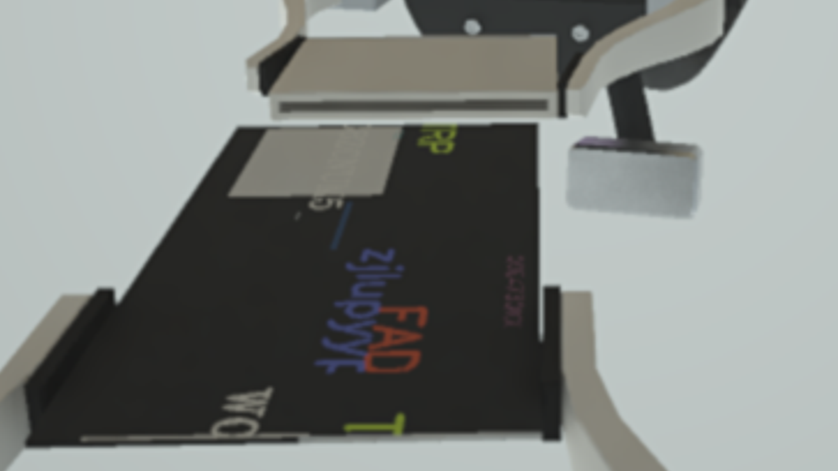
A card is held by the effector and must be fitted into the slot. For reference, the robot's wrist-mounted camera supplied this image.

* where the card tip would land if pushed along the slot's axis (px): [408, 71]
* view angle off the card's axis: 23 degrees
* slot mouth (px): [413, 105]
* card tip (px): [388, 126]

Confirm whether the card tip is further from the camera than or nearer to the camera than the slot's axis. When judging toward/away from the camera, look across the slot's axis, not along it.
nearer

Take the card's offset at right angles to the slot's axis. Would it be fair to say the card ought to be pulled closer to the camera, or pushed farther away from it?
pushed
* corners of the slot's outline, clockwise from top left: [277, 101], [547, 99], [548, 110], [278, 112]

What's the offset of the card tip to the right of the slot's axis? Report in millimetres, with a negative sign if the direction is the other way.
-3.2
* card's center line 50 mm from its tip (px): [341, 267]
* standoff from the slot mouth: 28.9 mm
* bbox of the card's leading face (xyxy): [245, 121, 531, 130]
